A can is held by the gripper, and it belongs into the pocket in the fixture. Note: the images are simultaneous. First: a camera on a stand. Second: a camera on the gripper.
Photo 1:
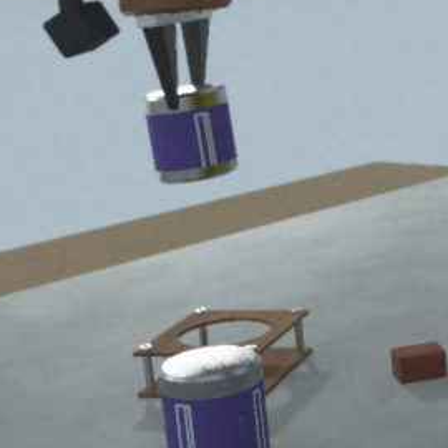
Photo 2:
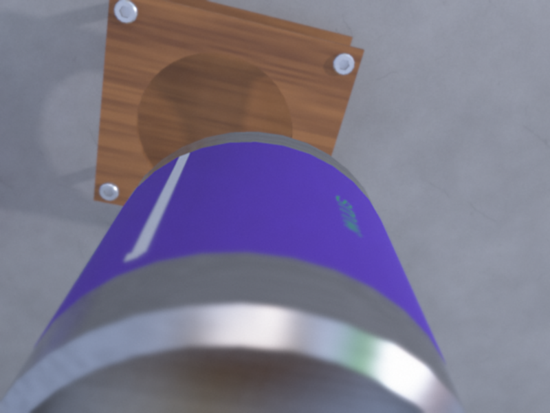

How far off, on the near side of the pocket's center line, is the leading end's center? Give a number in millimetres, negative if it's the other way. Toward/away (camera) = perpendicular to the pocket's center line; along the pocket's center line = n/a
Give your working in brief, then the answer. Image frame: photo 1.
Photo 1: leading end at [198, 175], pocket at [224, 331]
Photo 2: leading end at [251, 254], pocket at [214, 132]
Let g be the gap along the axis, d the offset away from photo 1's camera, and s the offset to the right in photo 1
s ≈ -5.3 mm
In photo 1 it looks 89.6 mm out along the axis: 0.96 g + 0.28 d = 89.6
In photo 2 it looks 11.4 mm across the axis (right is positive): 0.88 d + 0.48 s = 11.4
Solving: g = 88.7 mm, d = 15.8 mm
=> -15.8

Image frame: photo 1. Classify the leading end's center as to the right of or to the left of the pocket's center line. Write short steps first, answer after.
Leading end at [198, 175], pocket at [224, 331]
Gap along the axis ≈ 88.7 mm
Pushed straight in, it lands at [214, 325]
Its miss has a component of 9.3 px left
Scale that way ≈ 1.76 px/mm
Offset = 9.3 / 1.76 = 5.3 mm
=> left

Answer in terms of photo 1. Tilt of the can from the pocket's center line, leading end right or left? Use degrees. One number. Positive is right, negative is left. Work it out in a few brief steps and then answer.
Leading end at [198, 175]
30 mm back along its center line: [189, 123]
If it were straight, that would be at [192, 123]
The difference has a component of 3.2 px left
At about 1.78 px/mm, that's 3.2 / 1.78 = 1.8 mm
Its rear end leans asin(1.8 / 30) = 3° that way, so its leading end points right
=> 3
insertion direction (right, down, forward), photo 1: [0.09, 0.99, 0.13]
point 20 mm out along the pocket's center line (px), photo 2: [209, 154]
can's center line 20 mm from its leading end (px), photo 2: [246, 324]
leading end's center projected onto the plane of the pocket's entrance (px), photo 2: [255, 107]

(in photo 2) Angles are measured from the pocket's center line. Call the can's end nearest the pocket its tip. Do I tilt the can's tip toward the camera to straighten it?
Yes.

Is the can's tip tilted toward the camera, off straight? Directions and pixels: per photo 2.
No.
